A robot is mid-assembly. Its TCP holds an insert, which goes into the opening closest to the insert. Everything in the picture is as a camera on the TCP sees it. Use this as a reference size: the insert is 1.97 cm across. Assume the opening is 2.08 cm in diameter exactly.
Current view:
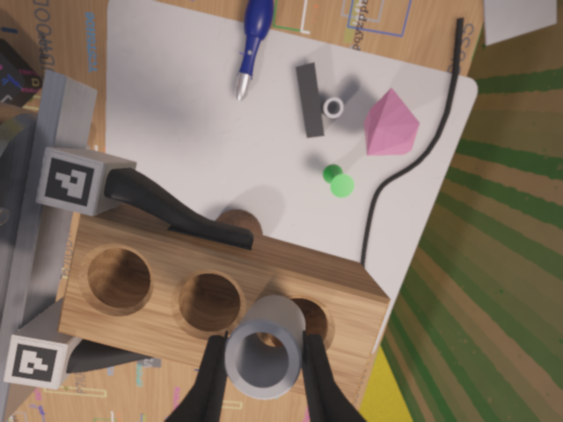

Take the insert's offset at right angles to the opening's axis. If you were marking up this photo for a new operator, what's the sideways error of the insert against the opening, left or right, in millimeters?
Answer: Left, 7.5 mm
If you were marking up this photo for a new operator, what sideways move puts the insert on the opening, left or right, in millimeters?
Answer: Right, 7.5 mm
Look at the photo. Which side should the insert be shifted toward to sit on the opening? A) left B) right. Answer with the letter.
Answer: B
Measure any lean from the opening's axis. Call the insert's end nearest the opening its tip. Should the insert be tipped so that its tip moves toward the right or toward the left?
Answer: Its tip should move toward the left.
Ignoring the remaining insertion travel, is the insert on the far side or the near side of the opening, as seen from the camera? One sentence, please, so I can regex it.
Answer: It is on the near side.
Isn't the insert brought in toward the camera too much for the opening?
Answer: Yes
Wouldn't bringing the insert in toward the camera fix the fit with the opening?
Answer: No
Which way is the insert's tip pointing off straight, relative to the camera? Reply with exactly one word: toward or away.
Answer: away
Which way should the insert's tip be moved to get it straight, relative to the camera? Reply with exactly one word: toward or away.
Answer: toward
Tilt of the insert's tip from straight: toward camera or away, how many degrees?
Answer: Away, 9.7°
